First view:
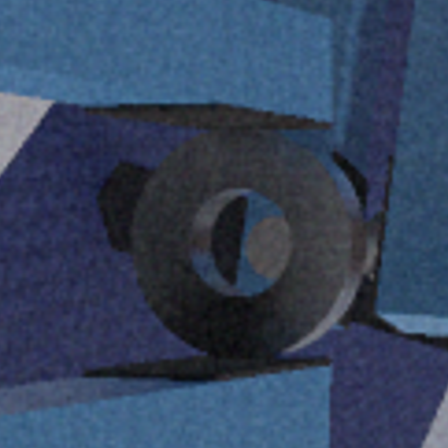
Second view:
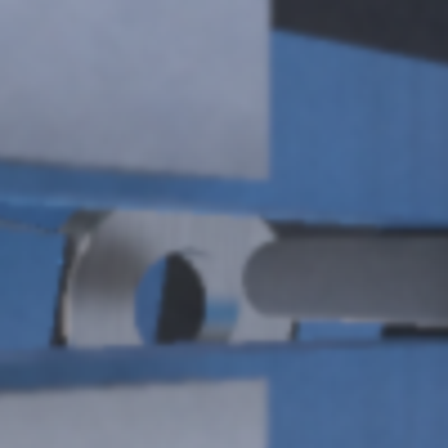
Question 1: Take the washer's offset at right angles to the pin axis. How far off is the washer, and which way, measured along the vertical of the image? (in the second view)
2.3 mm toward the bottom
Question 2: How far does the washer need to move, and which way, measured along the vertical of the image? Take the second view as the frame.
2.3 mm toward the top
